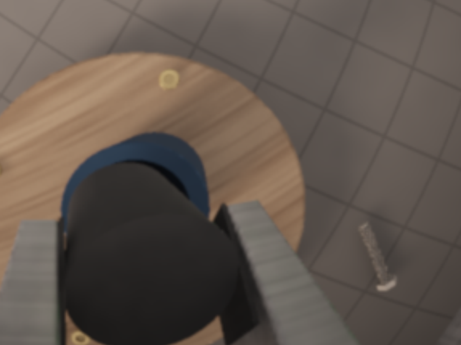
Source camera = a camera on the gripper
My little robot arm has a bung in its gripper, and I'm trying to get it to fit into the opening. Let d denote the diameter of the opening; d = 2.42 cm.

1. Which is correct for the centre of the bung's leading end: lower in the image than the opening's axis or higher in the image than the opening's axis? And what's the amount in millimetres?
Higher, 1.3 mm
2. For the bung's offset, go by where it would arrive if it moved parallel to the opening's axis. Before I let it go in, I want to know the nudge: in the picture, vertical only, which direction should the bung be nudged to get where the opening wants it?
Down
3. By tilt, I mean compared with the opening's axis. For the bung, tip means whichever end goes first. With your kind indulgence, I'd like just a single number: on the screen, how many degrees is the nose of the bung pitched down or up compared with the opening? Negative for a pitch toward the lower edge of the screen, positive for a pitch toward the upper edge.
+10.5°
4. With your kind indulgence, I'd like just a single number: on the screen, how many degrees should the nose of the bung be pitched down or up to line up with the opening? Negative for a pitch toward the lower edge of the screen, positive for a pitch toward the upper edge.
-10.5°
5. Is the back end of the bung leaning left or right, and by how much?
Right, 16.8°
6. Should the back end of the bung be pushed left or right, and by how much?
Left, 16.8°
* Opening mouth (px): [133, 212]
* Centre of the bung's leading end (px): [122, 210]
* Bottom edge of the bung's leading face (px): [120, 254]
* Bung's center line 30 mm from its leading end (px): [151, 280]
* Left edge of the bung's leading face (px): [68, 215]
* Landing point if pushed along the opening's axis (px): [125, 206]
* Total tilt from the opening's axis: 20.0 deg
